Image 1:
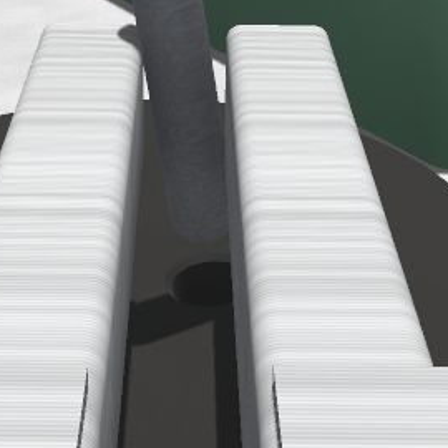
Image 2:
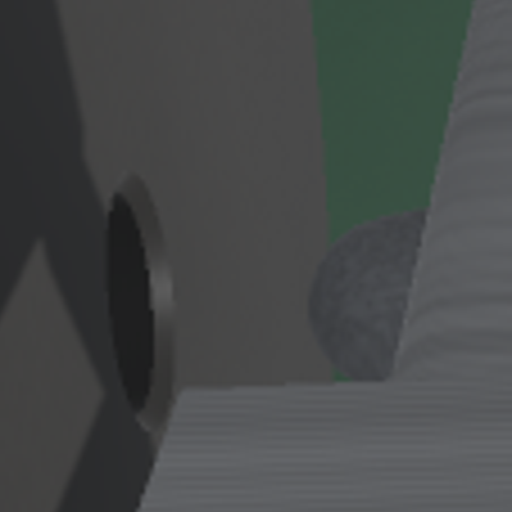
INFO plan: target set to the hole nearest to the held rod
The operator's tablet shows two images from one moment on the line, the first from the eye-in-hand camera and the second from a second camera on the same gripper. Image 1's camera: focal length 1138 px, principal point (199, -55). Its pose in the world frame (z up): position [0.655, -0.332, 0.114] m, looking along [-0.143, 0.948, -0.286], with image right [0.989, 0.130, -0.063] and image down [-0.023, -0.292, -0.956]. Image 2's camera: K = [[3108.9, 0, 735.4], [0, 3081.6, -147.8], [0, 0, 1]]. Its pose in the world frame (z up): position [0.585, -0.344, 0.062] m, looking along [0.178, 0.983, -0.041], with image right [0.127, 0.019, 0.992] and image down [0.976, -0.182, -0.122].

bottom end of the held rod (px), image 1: (207, 236)
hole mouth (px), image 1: (211, 278)
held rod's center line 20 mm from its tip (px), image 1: (184, 103)
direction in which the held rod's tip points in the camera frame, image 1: [0.15, 0.95, 0.29]
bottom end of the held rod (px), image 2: (313, 320)
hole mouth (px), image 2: (142, 301)
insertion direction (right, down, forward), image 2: [-0.99, 0.12, 0.04]
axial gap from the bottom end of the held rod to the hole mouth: 9.6 mm
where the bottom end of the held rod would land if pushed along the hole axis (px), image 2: (124, 342)
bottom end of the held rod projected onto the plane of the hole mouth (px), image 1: (211, 298)
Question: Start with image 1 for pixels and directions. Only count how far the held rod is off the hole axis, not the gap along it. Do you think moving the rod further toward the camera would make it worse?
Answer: Yes
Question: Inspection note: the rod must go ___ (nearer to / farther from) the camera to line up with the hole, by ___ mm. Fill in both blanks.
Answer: Farther from, 4.8 mm
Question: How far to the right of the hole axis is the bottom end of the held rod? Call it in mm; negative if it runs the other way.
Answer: -0.2
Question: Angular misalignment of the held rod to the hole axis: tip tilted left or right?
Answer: right
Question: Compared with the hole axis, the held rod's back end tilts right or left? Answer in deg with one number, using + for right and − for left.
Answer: -5.0
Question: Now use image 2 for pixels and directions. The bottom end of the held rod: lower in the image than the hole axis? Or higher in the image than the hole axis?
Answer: lower
